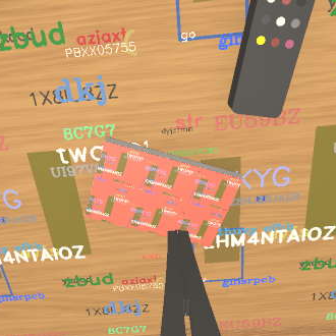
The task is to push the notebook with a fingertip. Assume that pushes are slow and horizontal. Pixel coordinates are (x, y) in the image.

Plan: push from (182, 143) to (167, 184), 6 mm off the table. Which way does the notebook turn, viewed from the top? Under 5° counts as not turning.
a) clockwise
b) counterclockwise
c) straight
c
